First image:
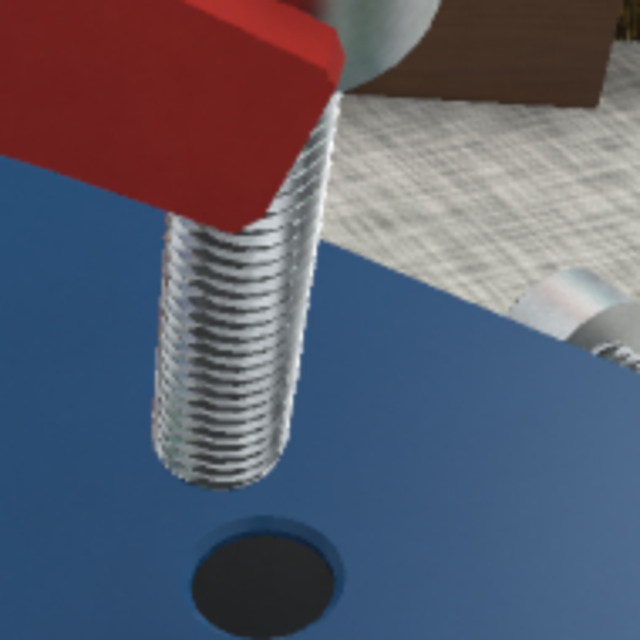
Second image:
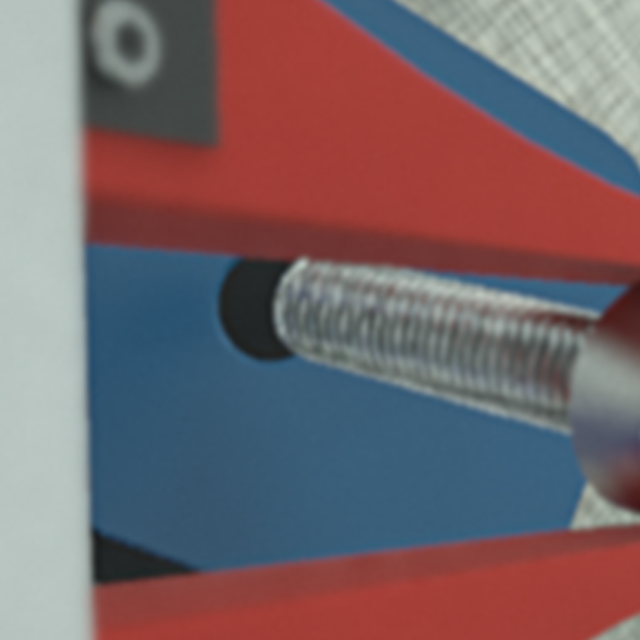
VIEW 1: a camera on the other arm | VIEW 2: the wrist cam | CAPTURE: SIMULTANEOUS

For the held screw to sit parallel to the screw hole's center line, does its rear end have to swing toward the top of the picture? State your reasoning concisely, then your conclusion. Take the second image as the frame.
Tip at [318, 306]
50 mm back along its center line: [618, 382]
If it were straight, that would be at [566, 301]
The difference has a component of 82.7 px toward the bottom of the picture
At about 10.78 px/mm, that's 82.7 / 10.78 = 7.7 mm
Its rear end leans asin(7.7 / 50) = 9° that way, so its tip points toward the top of the picture
So: Yes
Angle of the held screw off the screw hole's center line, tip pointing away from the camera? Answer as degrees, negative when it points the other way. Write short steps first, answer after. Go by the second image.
If it were straight, the held screw would be seen about 26° from end-on
It's seen about 34° from end-on
Its rear end leans 34 - 26 = 8° further from the camera, so its tip points nearer to the camera
So: -8
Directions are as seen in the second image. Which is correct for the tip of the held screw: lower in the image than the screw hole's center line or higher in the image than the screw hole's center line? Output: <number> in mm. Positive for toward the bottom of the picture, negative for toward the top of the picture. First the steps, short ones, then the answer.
Tip at [318, 306], screw hole at [274, 306]
Gap along the axis ≈ 18.6 mm
Pushed straight in, it lands at [247, 307]
Its miss has a component of 0.5 px toward the bottom of the picture
Scale that way ≈ 8.41 px/mm
Offset = 0.5 / 8.41 = 0.1 mm
So: 0.1
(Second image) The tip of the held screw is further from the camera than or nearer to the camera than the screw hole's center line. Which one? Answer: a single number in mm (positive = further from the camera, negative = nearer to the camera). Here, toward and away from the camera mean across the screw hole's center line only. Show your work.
The second image: tip at [318, 306], screw hole at [274, 306]
The first image: tip at [218, 438], screw hole at [262, 577]
Let g be the gap along the axis, d the offset away from the second image's camera, and s the offset downward in the second image
s ≈ 0.1 mm
In the second image it looks 4.6 mm out along the axis: 0.42 g + 0.91 d = 4.6
In the first image it looks 12.4 mm out along the axis: 0.64 g - 0.14 d - 0.75 s = 12.4
Solving: g = 18.7 mm, d = -3.6 mm
So: -3.6
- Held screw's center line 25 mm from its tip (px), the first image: [238, 261]
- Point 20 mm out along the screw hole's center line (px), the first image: [257, 429]
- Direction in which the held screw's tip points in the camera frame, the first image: [0.03, 0.43, 0.90]
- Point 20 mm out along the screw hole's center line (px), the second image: [352, 305]
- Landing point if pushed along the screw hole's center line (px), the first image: [225, 574]
